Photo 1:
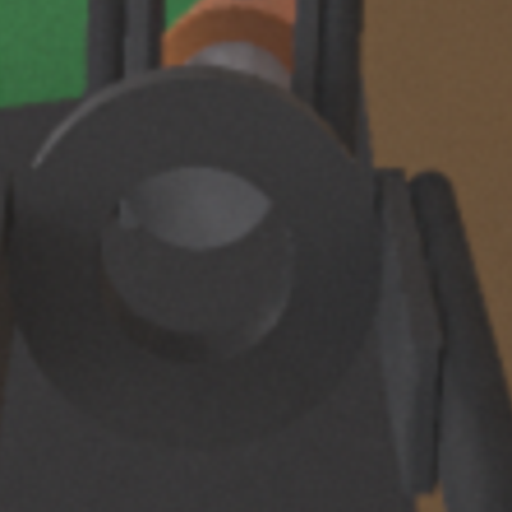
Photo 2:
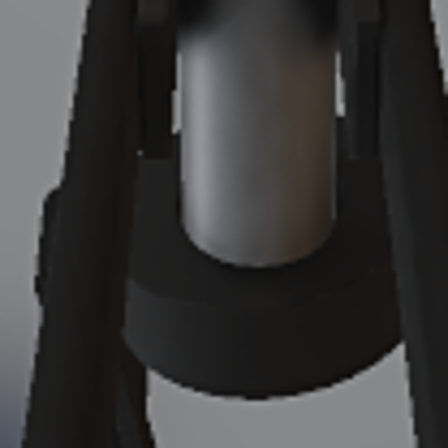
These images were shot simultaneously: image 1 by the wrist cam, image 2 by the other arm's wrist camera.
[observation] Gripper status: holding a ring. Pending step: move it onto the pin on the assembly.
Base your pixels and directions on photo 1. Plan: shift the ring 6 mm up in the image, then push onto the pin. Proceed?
No. Swing the ring's tail end 6 deg left, pivoting on its leading end. Then make that move, and guide it straight on.
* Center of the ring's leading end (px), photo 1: (194, 240)
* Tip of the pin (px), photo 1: (198, 169)
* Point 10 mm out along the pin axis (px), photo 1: (186, 189)
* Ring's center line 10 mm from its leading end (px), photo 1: (195, 265)
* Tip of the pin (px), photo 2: (258, 215)
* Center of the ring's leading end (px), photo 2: (260, 199)
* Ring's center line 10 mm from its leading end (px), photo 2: (271, 282)
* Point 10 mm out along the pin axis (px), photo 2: (259, 301)
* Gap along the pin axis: 3 mm
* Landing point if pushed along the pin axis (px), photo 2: (260, 176)
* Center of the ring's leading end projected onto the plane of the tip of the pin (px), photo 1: (197, 234)
